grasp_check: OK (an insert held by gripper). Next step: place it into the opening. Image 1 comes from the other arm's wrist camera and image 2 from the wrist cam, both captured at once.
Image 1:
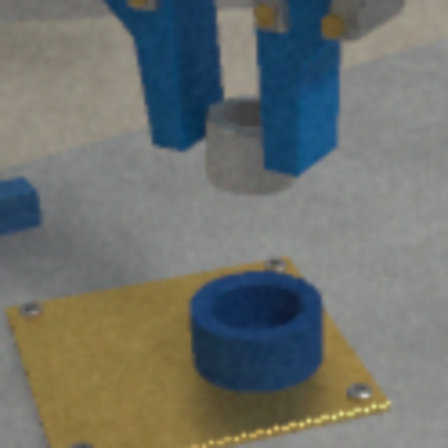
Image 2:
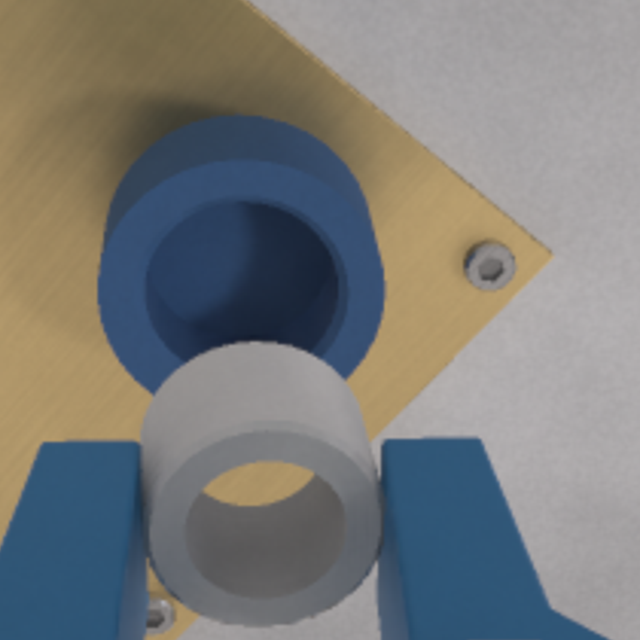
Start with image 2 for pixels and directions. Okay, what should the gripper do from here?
Swing the insert's back end 3 degrees left, pivoting on its leading end. Move the insert 1 mm farther from the camera. Then push it straight in.
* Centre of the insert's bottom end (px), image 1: (252, 174)
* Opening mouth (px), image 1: (255, 303)
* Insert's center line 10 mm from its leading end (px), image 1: (252, 133)
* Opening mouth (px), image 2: (241, 296)
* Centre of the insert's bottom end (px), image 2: (252, 442)
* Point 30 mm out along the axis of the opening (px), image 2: (249, 433)
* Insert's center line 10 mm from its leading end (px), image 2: (261, 501)
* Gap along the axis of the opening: 33 mm
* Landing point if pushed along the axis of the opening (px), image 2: (244, 289)
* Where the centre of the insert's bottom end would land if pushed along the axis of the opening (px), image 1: (258, 302)
